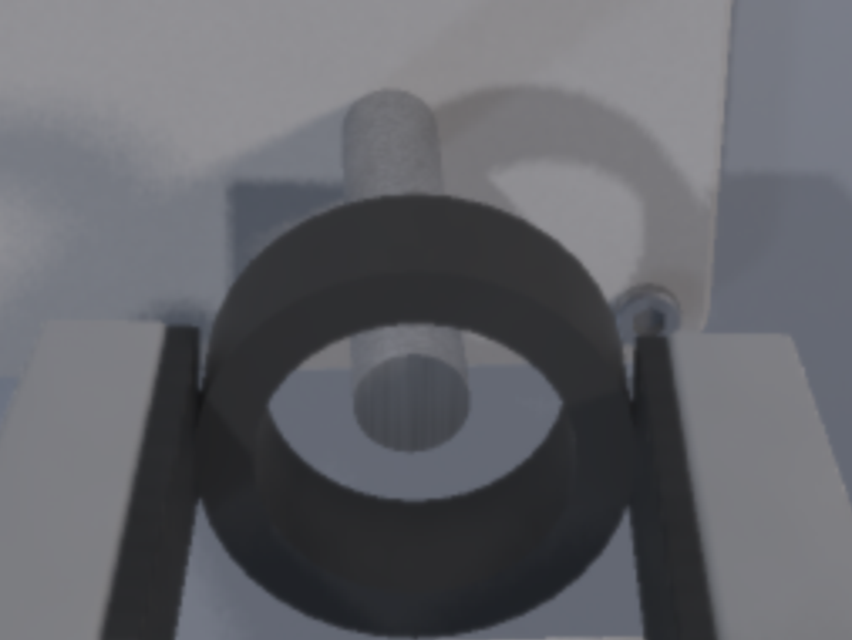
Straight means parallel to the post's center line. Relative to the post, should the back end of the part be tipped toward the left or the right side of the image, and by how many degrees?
Toward the right side, 3 degrees
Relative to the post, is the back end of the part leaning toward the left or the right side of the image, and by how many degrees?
Toward the left side, 3 degrees
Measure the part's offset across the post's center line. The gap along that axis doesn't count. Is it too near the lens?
Yes
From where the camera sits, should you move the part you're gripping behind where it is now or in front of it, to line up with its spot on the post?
Behind
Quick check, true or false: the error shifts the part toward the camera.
True
